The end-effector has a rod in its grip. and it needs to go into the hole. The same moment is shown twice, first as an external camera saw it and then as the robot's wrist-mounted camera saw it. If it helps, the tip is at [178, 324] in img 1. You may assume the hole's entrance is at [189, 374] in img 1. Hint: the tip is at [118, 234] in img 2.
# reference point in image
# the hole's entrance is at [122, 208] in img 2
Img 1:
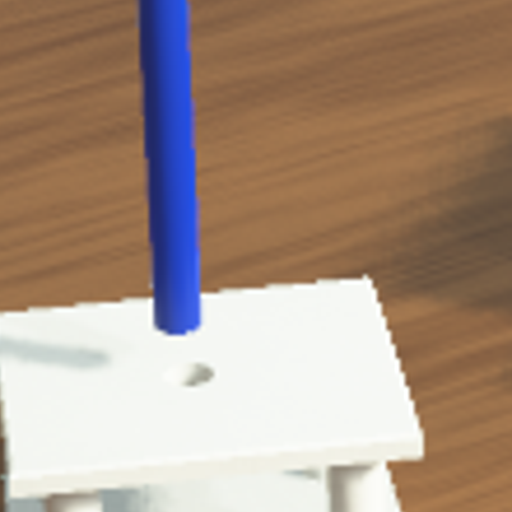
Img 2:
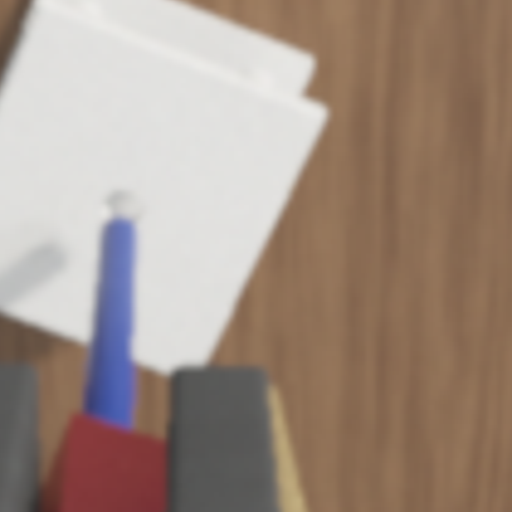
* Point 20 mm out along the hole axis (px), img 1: [175, 169]
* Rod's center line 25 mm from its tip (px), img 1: [165, 63]
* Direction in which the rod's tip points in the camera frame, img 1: [0.04, 0.87, 0.49]
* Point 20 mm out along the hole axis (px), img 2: [113, 294]
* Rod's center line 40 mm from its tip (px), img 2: [105, 443]
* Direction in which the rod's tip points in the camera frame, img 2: [-0.03, -0.31, 0.95]
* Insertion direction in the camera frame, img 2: [-0.01, -0.31, 0.95]
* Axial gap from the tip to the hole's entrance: 5 mm
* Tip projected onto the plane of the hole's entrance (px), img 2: [120, 213]
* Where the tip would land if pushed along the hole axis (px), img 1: [182, 375]

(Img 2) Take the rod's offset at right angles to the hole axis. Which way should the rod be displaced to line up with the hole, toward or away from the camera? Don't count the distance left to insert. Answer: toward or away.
toward

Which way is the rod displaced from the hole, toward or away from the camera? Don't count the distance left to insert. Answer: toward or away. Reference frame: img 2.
away

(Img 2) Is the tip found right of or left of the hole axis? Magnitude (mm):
0 mm

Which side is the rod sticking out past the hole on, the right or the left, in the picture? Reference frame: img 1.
left

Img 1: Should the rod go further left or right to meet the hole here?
right
